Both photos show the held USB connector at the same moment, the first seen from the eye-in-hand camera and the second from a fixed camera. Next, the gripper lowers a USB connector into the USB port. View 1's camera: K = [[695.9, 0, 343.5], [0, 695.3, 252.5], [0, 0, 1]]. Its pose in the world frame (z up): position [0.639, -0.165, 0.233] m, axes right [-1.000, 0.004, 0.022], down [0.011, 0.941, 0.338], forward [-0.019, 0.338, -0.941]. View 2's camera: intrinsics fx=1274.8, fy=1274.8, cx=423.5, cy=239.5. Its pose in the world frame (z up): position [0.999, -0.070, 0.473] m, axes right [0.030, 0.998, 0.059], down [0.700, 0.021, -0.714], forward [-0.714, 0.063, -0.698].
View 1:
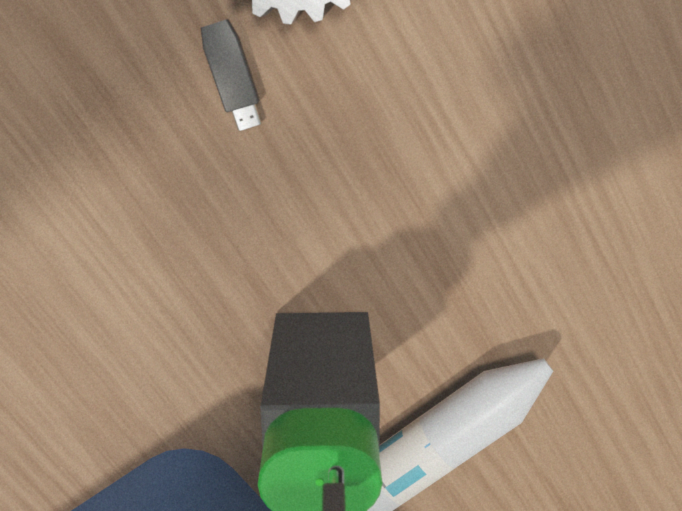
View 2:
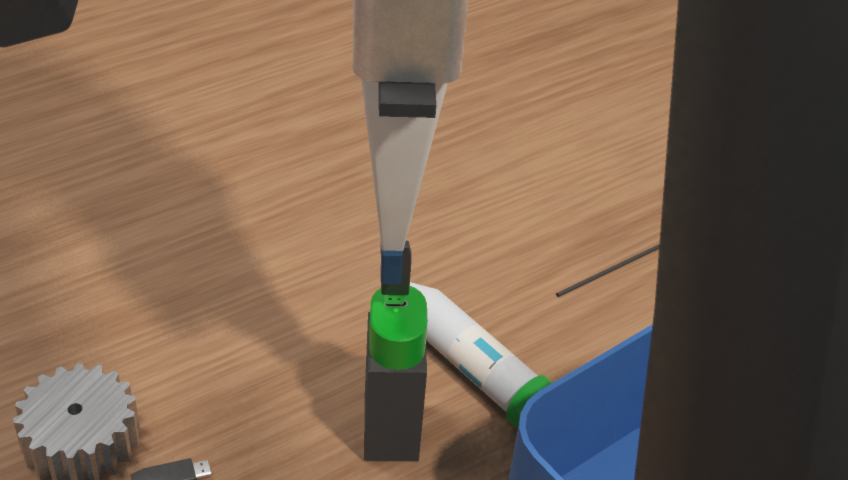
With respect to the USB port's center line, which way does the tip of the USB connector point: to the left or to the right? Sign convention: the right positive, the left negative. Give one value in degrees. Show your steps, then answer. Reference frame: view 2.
Tip at [394, 302]
10 mm back along its center line: [395, 285]
If it were straight, that would be at [395, 285]
The difference has a component of 0.0 px to the left
At about 2.44 px/mm, that's 0.0 / 2.44 = 0.0 mm
Its back end leans asin(0.0 / 10) = 0° that way
Final answer: 0
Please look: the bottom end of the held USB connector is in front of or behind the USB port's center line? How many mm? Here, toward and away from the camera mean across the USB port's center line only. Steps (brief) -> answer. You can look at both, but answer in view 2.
View 2: tip at [394, 302], USB port at [395, 303]
View 1: tip at [333, 482], USB port at [336, 481]
Let g be the gap along the axis, d the offset away from view 2's camera, and s the offset to the right in view 2
s ≈ -0.7 mm
In view 2 it looks 0.3 mm out along the axis: 0.68 g + 0.73 d = 0.3
In view 1 it looks -0.7 mm across the axis (right is positive): 1.0 d - 0.07 s = -0.7
Solving: g = 1.2 mm, d = -0.7 mm
Final answer: In front, 0.7 mm
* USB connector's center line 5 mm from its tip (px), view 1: [333, 495]
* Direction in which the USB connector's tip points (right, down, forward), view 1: [-0.02, -0.34, 0.94]
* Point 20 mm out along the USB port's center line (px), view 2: [397, 269]
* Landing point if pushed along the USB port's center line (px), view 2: [394, 304]
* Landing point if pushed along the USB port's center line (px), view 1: [333, 479]
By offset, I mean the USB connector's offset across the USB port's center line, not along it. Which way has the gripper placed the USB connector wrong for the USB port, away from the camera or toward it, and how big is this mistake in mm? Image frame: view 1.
Toward the camera, 0.7 mm.
